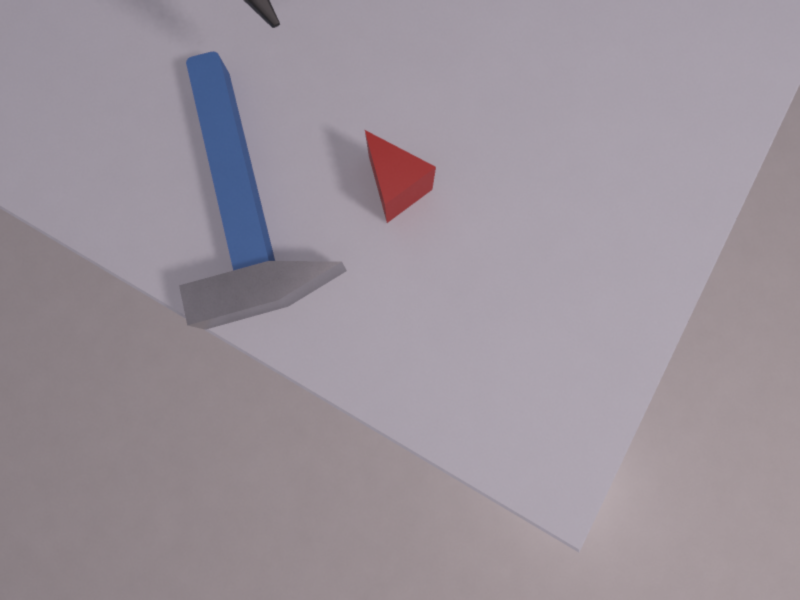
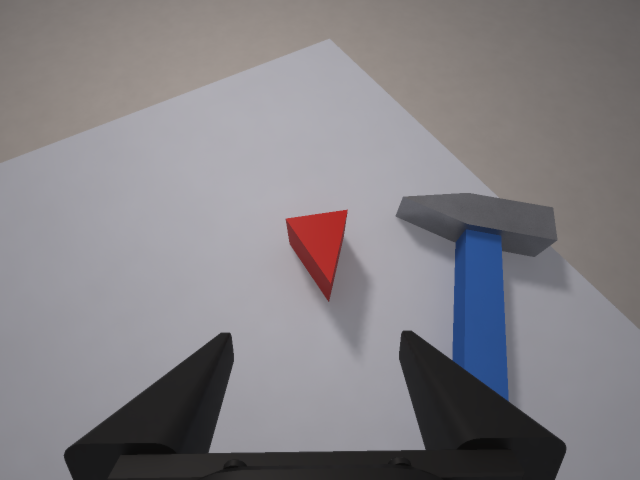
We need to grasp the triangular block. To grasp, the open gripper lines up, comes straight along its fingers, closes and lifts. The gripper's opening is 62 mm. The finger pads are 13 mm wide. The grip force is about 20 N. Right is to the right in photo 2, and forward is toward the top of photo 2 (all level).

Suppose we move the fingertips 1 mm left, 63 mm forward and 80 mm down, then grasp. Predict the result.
It's held firmly, and lifts cleanly.
